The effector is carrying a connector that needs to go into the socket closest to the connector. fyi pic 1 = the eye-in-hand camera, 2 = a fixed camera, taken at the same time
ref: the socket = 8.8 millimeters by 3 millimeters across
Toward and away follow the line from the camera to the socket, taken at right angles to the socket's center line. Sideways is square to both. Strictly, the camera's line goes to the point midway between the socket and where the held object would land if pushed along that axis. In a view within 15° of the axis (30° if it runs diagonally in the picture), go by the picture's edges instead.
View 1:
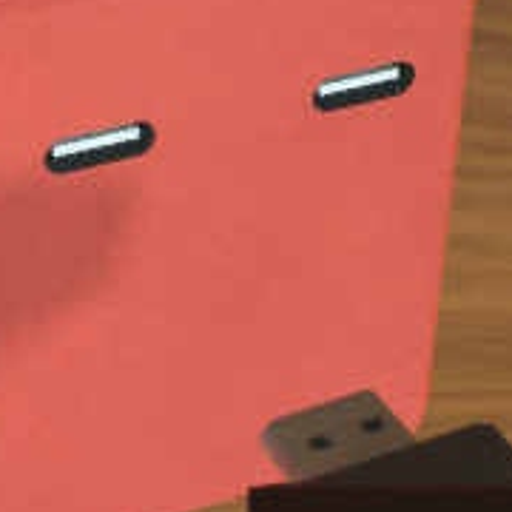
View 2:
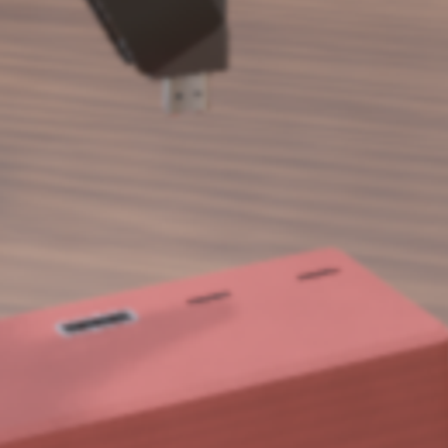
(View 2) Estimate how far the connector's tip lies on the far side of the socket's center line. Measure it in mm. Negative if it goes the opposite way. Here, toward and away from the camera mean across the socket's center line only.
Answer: 1.1

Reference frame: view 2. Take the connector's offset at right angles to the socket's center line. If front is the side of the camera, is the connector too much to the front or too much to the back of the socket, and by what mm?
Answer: Too much to the back, 1.1 mm.

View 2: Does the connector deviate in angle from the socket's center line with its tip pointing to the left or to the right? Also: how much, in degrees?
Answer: 3° left

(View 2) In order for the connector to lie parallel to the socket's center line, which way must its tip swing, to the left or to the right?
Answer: right

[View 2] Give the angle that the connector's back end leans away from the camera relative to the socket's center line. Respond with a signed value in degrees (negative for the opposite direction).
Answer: 0
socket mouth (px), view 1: (100, 147)
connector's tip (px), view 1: (316, 417)
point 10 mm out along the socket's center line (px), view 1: (155, 220)
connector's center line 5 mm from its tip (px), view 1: (358, 466)
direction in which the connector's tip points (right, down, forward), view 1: [-0.44, -0.61, 0.66]
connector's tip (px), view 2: (187, 111)
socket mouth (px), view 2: (208, 297)
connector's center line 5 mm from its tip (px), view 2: (185, 84)
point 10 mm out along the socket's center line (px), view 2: (203, 245)
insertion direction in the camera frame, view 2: [0.09, 0.89, 0.45]
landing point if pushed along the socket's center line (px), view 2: (206, 296)
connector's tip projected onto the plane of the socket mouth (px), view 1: (100, 133)

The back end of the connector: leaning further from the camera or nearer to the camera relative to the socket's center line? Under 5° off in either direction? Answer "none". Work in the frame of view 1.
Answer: none

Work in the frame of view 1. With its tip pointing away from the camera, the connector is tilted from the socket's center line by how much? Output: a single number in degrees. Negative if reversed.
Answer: -2
